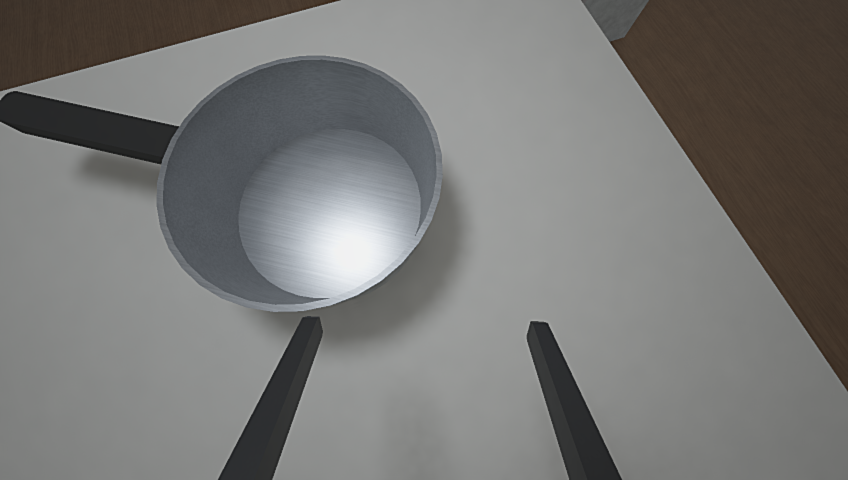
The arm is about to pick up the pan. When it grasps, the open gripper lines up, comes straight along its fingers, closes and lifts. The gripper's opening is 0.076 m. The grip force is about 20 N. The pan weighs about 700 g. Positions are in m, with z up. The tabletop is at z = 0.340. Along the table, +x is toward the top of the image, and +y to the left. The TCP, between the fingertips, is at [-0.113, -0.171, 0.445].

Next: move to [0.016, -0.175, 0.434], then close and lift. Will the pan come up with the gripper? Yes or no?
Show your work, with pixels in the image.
Open fingertips: [357, 65] and [505, 67]
Their height above the table: 0.094 m
Way in: clear.
Between the pads: nothing. They close 0.039 m to the side of it.
Answer: No

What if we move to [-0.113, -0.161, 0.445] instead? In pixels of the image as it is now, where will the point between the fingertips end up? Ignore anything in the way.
[396, 326]

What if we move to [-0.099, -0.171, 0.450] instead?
[424, 285]

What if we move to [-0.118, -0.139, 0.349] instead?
[374, 338]

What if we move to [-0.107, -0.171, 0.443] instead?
[425, 309]
